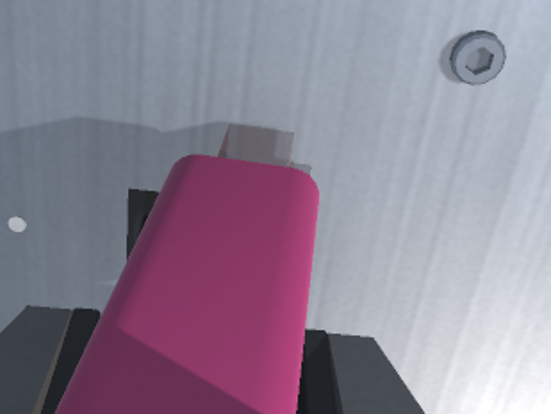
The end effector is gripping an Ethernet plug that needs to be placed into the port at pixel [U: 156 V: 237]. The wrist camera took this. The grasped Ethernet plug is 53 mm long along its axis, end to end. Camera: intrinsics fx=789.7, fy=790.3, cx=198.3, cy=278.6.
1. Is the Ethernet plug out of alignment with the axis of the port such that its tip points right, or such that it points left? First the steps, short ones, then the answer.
Tip at [255, 178]
30 mm back along its center line: [208, 356]
If it were straight, that would be at [244, 361]
The difference has a component of 36.3 px left
At about 13.51 px/mm, that's 36.3 / 13.51 = 2.7 mm
Its back end leans asin(2.7 / 30) = 5° that way, so its tip points right
Final answer: right
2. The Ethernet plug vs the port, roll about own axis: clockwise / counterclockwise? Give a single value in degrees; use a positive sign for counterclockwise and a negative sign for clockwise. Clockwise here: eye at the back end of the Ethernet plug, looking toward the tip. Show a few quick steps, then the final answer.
Across its tip, its midline runs from [214, 172] to [297, 184]
Matched to the port, that would run from [214, 172] to [297, 184]
So it's rolled about 0°
Final answer: 0
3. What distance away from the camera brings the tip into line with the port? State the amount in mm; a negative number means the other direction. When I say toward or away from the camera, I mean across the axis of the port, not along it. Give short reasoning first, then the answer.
Tip at [255, 178], port at [156, 237]
Gap along the axis ≈ 1.4 mm
Pushed straight in, it lands at [256, 172]
Its miss has a component of 80.7 px closer to the camera
Scale that way ≈ 7.97 px/mm
Offset = 80.7 / 7.97 = 10.1 mm
Final answer: 10.1
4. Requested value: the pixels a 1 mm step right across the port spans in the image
8.8
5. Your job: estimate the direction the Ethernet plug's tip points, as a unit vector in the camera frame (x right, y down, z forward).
[0.18, -0.54, 0.82]
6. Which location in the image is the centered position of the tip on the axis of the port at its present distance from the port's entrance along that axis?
[155, 244]
